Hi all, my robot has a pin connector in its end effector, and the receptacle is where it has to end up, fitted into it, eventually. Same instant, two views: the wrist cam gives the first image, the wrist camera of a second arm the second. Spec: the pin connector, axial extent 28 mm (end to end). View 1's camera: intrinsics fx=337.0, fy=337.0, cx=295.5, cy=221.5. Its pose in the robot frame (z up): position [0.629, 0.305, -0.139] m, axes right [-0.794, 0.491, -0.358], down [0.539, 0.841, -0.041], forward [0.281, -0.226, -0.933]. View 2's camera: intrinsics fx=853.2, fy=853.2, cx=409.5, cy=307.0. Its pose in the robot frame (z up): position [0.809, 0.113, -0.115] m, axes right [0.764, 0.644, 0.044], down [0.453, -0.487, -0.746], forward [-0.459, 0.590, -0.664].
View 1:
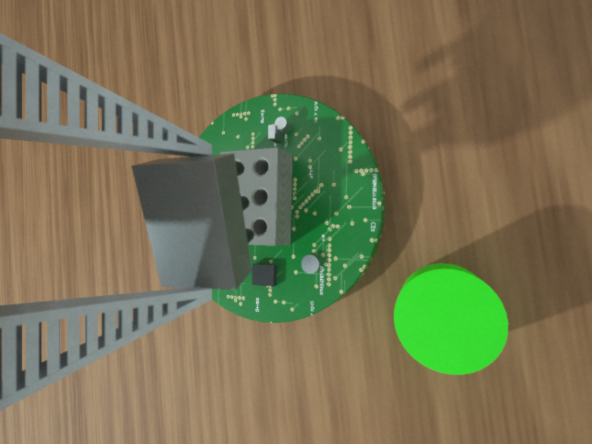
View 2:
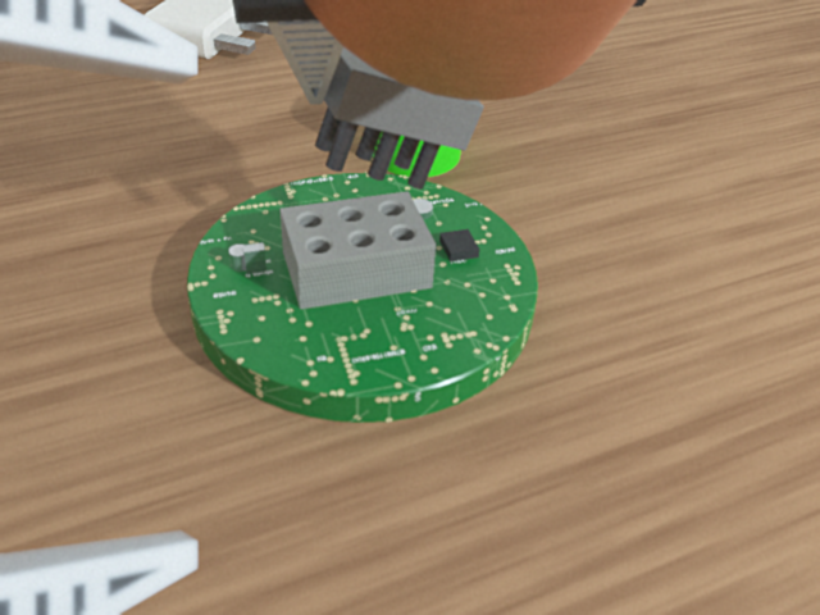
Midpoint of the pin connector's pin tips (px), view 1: (227, 202)
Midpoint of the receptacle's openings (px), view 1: (246, 197)
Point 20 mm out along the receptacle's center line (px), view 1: (218, 190)
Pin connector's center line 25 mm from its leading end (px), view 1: (189, 226)
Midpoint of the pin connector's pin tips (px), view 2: (369, 166)
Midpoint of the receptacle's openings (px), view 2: (356, 225)
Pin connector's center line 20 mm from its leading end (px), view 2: (394, 98)
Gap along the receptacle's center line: 17.5 mm
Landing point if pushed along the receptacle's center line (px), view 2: (368, 219)
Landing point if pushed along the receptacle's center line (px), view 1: (251, 207)

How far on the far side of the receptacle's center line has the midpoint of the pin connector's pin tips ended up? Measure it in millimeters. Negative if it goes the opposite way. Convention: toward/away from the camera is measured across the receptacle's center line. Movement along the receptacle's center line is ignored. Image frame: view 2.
3.2

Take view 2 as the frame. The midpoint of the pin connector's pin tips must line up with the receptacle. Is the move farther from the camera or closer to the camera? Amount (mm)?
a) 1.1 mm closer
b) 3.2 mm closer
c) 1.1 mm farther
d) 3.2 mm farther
b

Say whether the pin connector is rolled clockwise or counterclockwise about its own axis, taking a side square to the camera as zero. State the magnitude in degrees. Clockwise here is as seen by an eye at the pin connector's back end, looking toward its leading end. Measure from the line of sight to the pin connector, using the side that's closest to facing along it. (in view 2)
Counterclockwise, 24 degrees

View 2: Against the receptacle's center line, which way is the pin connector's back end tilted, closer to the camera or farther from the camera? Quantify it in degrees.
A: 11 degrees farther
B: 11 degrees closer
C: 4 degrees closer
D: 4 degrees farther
A

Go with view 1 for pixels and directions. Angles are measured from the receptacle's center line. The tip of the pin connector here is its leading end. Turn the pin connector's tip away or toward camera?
toward

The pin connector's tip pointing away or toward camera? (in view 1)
away

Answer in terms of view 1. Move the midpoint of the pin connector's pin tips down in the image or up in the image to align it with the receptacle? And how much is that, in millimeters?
Up, 3.6 mm
